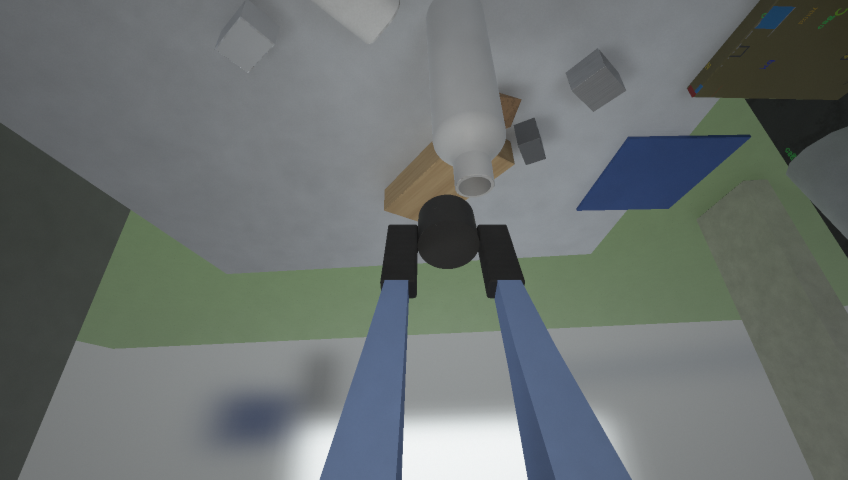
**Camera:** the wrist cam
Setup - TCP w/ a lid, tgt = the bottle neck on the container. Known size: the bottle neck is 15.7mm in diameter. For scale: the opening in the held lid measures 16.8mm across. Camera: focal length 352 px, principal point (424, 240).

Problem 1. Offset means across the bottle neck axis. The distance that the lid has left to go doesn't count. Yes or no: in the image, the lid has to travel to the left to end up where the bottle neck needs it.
No
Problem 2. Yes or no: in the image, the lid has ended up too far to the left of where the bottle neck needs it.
Yes
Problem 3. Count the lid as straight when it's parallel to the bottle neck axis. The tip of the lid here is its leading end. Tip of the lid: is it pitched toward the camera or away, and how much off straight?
Away, 25°
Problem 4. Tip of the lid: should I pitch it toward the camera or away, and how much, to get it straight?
Toward, 25°
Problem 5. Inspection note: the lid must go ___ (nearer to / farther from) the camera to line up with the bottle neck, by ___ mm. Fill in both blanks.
Farther from, 3.1 mm
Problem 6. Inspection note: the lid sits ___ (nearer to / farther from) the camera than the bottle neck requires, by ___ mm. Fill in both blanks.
Nearer to, 3.1 mm
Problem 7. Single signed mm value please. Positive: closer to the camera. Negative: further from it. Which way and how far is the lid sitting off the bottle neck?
3.1
